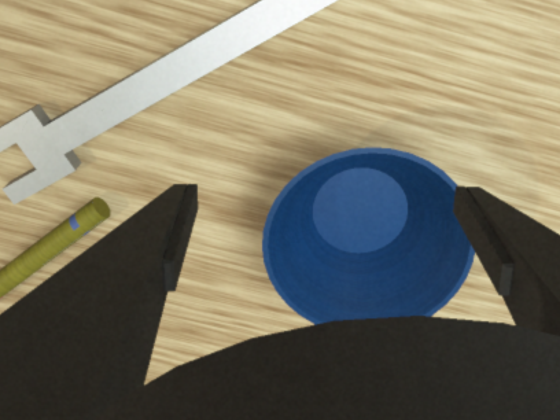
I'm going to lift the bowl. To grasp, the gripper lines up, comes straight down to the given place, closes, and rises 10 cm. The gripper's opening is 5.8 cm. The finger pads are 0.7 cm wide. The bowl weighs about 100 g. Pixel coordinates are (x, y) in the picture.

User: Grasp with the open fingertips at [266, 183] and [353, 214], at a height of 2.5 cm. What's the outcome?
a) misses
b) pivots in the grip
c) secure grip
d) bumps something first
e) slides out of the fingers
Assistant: b
